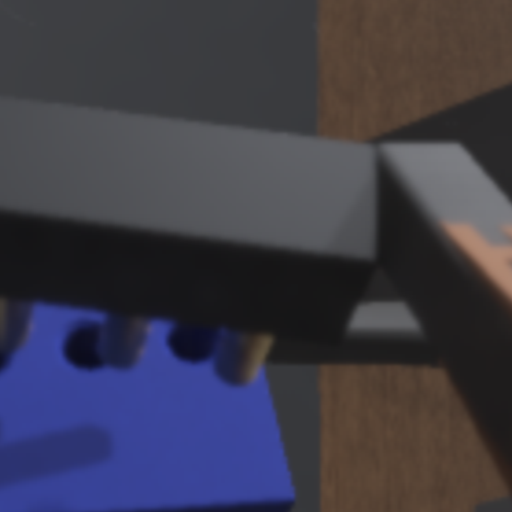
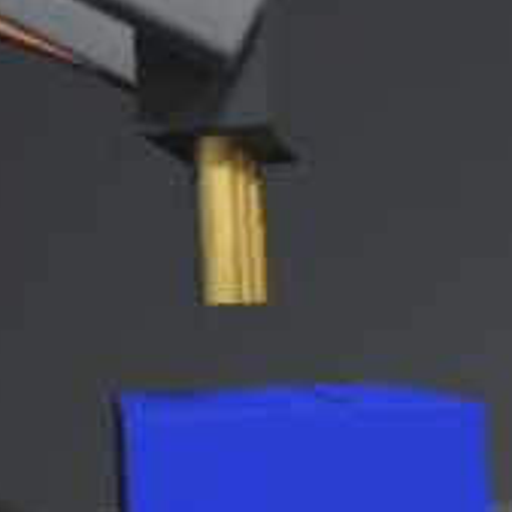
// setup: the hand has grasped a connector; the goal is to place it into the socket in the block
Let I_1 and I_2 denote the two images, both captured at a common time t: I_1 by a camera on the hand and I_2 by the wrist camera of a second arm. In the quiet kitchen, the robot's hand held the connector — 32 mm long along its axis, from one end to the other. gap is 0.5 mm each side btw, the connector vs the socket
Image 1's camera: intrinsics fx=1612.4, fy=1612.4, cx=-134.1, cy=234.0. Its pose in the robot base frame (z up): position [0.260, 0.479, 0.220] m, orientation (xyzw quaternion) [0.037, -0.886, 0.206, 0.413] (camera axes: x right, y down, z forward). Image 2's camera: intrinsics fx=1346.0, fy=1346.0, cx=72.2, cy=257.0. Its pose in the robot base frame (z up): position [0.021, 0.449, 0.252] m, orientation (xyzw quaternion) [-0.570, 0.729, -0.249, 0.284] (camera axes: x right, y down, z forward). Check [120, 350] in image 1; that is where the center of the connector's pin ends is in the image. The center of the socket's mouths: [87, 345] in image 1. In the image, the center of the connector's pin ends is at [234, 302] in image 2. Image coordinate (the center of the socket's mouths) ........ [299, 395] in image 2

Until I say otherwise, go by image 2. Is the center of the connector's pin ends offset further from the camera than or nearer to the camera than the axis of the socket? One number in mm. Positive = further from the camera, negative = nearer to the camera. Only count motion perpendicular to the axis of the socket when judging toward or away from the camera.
-2.2
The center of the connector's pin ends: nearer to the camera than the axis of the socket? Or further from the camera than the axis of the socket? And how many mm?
Nearer, 2.2 mm
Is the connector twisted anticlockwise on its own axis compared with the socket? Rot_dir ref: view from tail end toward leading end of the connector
No
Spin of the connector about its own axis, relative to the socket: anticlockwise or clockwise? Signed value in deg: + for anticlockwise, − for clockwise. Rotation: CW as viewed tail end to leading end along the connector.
-13.9
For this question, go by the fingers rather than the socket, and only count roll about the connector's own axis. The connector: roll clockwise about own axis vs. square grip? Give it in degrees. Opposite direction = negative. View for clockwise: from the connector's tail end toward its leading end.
9.5
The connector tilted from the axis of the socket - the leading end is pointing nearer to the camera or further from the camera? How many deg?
Further, 0.1 degrees
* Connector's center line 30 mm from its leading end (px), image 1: [164, 183]
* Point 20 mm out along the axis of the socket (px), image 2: [290, 217]
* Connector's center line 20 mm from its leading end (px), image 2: [225, 124]
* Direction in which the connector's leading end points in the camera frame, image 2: [0.05, 1.00, -0.04]
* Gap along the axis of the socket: 10.7 mm
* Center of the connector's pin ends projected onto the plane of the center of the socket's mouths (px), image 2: [239, 399]
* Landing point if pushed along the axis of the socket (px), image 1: [107, 399]
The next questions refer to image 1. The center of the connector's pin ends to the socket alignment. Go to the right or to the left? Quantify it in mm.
Left, 3.6 mm
